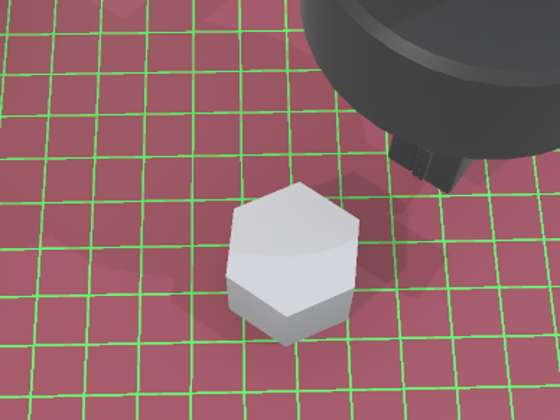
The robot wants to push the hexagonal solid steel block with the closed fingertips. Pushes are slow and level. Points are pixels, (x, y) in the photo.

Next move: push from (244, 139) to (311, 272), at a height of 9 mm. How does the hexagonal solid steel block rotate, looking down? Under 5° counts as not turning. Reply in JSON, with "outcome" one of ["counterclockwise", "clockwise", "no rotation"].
{"outcome": "clockwise"}
